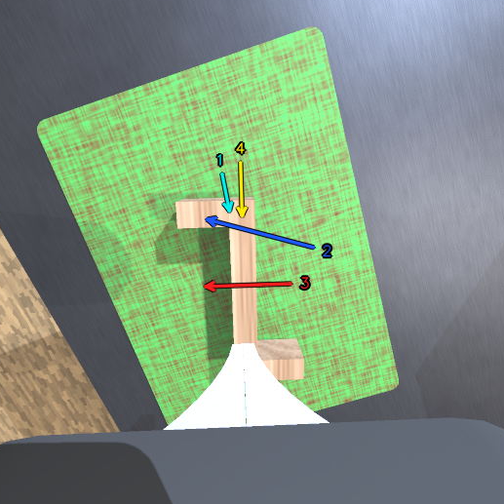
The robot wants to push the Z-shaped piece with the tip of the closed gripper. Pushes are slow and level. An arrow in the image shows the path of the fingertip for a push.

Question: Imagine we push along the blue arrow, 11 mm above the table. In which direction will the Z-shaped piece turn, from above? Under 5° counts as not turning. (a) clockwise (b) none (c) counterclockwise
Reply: c
